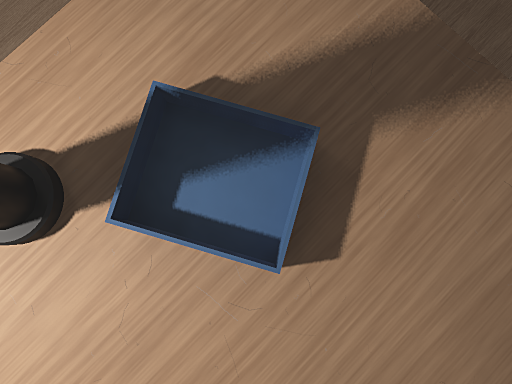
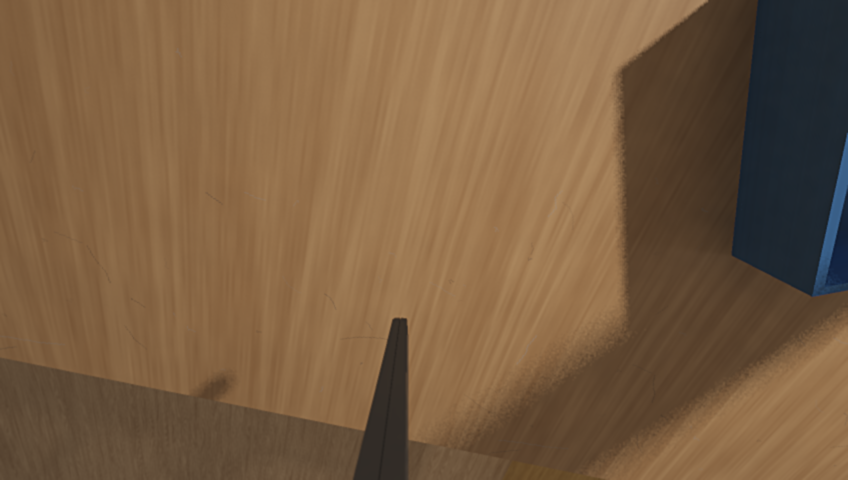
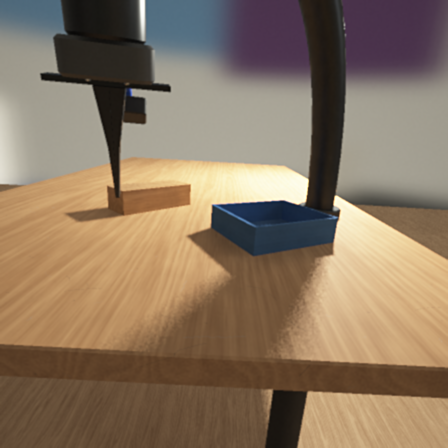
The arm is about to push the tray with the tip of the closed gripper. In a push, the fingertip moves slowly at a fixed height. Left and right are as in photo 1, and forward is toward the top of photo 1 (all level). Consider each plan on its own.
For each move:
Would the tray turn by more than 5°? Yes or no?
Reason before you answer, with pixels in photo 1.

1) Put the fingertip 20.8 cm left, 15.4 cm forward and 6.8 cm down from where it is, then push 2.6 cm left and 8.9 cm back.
Center of mass: (217, 178)
Path: (249, 81) to (222, 168)
Looking along the push, its line passes 0.2 cm left of the center of mass.
That leaves almost no lever to turn it.
Answer: No

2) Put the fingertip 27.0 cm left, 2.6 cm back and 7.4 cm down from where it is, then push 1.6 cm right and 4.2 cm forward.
Center of mass: (217, 178)
Path: (185, 263) to (202, 219)
The line of the push goes through the center of mass.
That leaves almost no lever to turn it.
Answer: No

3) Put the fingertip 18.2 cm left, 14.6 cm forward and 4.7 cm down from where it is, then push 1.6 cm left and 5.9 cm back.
Center of mass: (217, 178)
Path: (277, 80) to (260, 142)
Looking along the push, its line passes 3.2 cm left of the center of mass.
Pushing on the left turns it clockwise.
Answer: Yes

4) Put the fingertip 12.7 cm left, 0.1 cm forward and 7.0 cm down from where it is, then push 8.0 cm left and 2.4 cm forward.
Center of mass: (217, 178)
Path: (333, 235) to (250, 211)
Looking along the push, its line passes 2.1 cm left of the center of mass.
Pushing on the left turns it clockwise.
Answer: Yes

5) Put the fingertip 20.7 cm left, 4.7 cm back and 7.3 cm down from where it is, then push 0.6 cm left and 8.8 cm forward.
Center of mass: (217, 178)
Path: (250, 286) to (244, 194)
Looking along the push, its line passes 2.4 cm right of the center of mass.
Pushing on the right turns it counterclockwise.
Answer: Yes

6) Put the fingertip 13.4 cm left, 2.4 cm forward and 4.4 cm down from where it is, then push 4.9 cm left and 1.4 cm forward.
Center of mass: (217, 178)
Path: (332, 209) to (277, 193)
Looking along the push, its line passes 0.1 cm left of the center of mass.
That leaves almost no lever to turn it.
Answer: No
